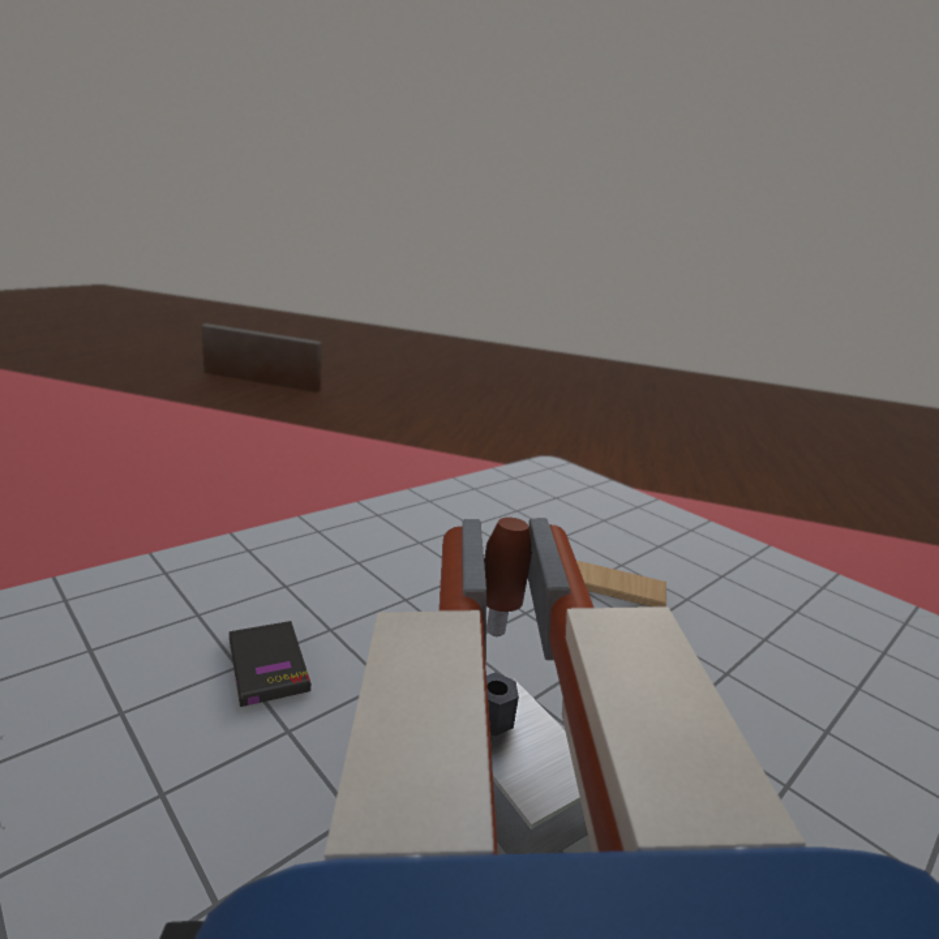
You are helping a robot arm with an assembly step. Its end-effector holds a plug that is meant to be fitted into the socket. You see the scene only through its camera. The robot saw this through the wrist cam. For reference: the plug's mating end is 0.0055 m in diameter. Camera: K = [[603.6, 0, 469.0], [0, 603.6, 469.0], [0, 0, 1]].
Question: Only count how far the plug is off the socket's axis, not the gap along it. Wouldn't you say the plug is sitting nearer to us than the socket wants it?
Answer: No

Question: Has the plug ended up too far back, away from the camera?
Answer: Yes

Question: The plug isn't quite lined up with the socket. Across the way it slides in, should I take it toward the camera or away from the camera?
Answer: toward

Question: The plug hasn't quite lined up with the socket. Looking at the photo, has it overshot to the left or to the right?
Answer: It has overshot to the left.

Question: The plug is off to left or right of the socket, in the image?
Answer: Left
